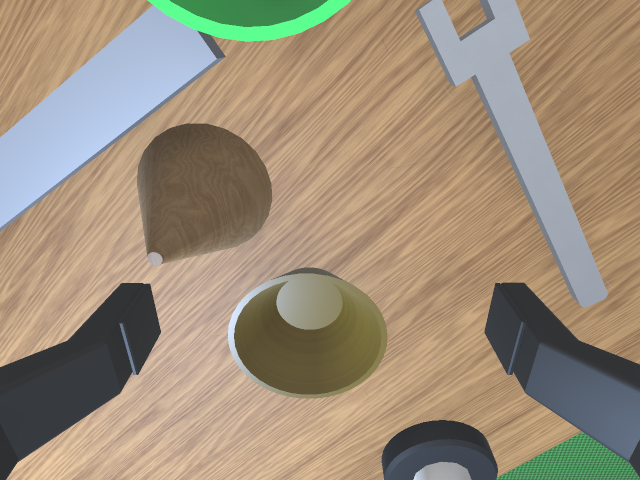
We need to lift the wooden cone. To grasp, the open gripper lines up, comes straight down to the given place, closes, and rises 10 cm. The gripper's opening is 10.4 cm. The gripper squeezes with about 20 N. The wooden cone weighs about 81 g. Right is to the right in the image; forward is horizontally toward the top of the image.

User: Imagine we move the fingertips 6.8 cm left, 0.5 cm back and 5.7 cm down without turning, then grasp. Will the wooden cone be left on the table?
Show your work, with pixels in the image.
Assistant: Open fingertips: (53, 240) and (287, 240)
Their height above the table: 6.2 cm
Way in: clear.
The fingers overlap it by 1.8 cm from their tips.
Width at the pads: 2.1 cm
Once gripped, the pads press on it about 25° from head-on.
Weight: about 81 g
Center of mass: (194, 205), 0.0 cm horizontally from the middle of where it's gripped
The pads can hold that.
Answer: No.

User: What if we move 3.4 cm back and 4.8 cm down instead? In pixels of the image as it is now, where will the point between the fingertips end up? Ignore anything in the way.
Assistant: (322, 305)

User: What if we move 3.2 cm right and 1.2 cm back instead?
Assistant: (420, 338)
